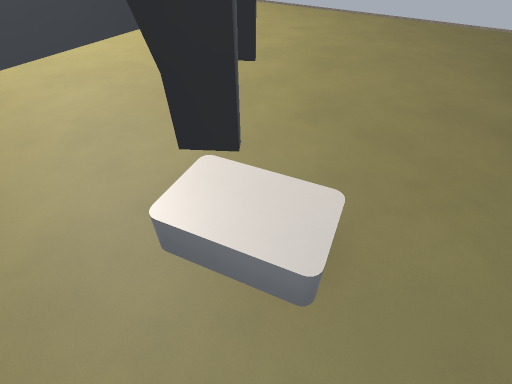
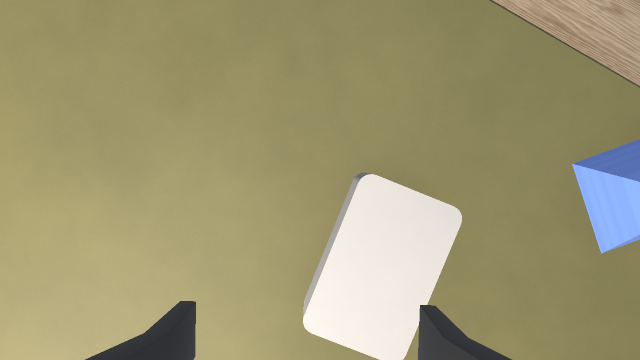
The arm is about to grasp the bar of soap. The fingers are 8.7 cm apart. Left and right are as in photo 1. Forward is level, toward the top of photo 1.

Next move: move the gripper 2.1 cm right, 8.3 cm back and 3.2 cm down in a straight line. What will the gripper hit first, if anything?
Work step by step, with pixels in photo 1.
Path of the gripper's tip: (227, 91) to (274, 281)
Height above the table: 6.5 cm to 3.3 cm
Nothing is in the way.
Answer: Nothing
